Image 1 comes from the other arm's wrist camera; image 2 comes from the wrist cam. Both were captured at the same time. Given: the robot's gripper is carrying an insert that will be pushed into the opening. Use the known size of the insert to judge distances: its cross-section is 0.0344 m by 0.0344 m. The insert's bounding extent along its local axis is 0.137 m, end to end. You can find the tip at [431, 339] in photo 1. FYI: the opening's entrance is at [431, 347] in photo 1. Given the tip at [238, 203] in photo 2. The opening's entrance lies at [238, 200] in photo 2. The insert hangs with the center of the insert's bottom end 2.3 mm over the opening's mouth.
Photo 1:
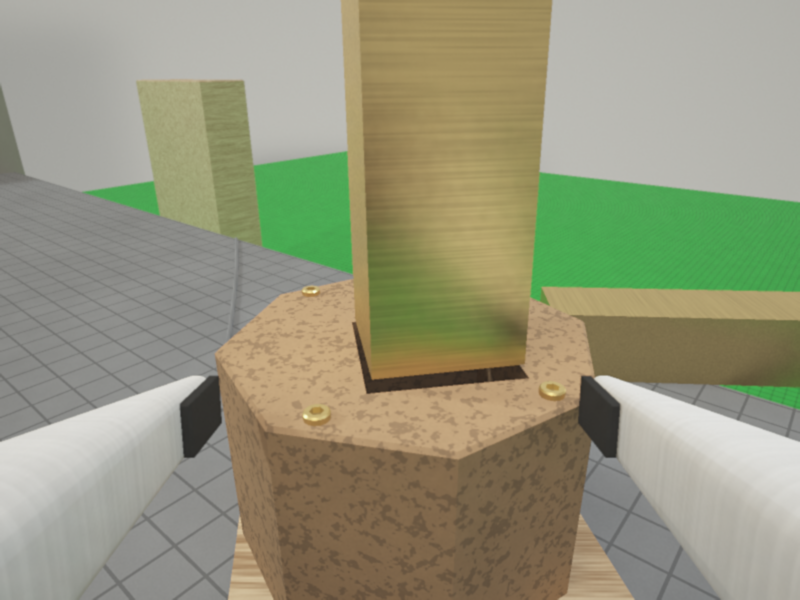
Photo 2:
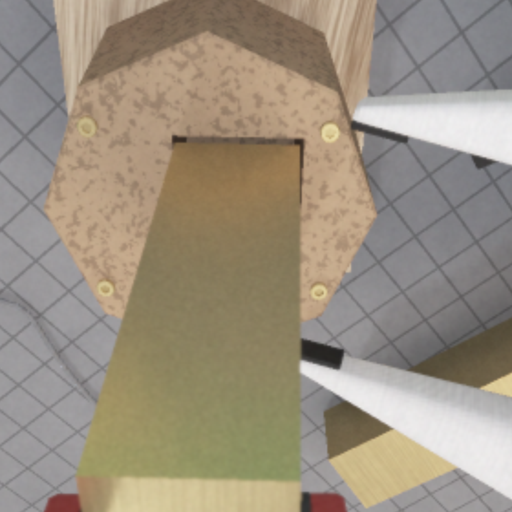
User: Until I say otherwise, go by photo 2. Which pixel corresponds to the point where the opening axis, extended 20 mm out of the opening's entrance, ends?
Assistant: [237, 231]
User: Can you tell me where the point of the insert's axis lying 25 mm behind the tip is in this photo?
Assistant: [233, 243]
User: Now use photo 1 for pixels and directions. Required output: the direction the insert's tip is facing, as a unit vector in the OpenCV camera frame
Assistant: [0.01, 0.94, 0.35]
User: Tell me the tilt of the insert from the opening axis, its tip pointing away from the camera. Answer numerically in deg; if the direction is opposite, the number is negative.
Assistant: -2
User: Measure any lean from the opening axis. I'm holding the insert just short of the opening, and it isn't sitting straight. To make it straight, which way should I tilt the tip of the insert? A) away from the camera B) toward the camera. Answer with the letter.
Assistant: A
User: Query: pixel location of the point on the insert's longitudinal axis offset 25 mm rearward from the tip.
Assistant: [432, 240]
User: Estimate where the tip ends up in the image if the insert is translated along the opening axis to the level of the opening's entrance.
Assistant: [431, 347]
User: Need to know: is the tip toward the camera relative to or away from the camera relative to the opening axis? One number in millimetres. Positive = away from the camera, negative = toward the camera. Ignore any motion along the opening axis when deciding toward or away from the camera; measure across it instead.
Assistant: 0
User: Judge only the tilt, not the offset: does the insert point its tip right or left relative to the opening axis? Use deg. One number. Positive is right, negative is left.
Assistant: 1
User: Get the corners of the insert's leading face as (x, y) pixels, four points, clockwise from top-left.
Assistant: [355, 318], [477, 308], [524, 364], [371, 379]
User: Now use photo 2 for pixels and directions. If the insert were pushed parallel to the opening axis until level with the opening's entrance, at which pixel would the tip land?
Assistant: [238, 200]
